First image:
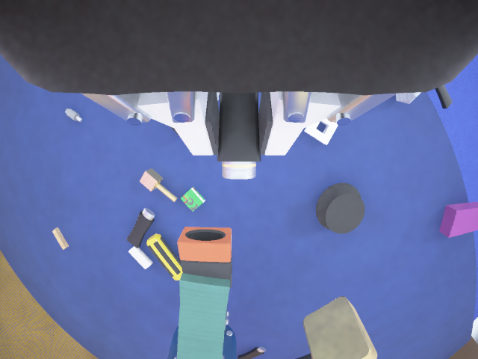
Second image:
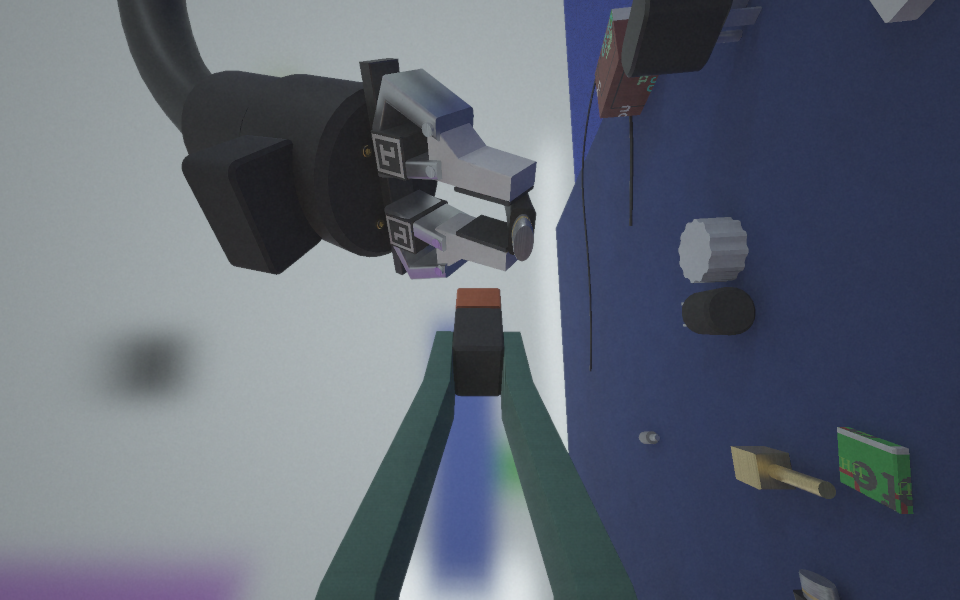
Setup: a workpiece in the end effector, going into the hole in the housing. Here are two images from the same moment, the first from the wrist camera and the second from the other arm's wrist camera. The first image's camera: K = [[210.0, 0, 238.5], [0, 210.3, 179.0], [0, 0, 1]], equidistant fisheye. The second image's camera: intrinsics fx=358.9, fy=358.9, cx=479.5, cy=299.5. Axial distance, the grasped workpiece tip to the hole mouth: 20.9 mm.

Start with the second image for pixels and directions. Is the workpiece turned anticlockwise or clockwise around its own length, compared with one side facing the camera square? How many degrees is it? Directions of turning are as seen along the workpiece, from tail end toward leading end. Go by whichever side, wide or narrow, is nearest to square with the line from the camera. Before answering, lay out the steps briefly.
Across its leading end, its midline runs from (513, 244) to (533, 244)
Square to the camera, that would run from (513, 246) to (533, 242)
So it's rolled about 14° anticlockwise
=> anticlockwise, 14°

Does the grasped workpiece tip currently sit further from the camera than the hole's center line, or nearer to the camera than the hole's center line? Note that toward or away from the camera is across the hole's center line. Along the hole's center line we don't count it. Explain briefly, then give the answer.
The second image: leading end at (523, 244), hole at (478, 312)
The first image: leading end at (239, 177), hole at (205, 234)
Let g be the gap along the axis, d the offset away from the second image's camera, and s the offset to the right in the second image
s ≈ 17.4 mm
In the second image it looks 24.5 mm out along the axis: 0.66 g - 0.74 d + 0.08 s = 24.5
In the first image it looks 24.6 mm out along the axis: 0.86 g + 0.15 d + 0.49 s = 24.6
Solving: g = 20.9 mm, d = -12.6 mm
=> nearer
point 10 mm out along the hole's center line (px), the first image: (203, 213)
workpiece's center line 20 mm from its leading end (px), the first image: (239, 132)
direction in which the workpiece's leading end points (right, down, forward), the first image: [0.00, 0.96, 0.28]
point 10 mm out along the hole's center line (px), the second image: (478, 294)
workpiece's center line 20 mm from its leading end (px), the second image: (519, 218)
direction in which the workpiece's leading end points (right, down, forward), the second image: [0.00, 0.64, -0.77]
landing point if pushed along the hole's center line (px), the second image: (529, 278)
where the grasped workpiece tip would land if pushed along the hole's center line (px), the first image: (239, 218)
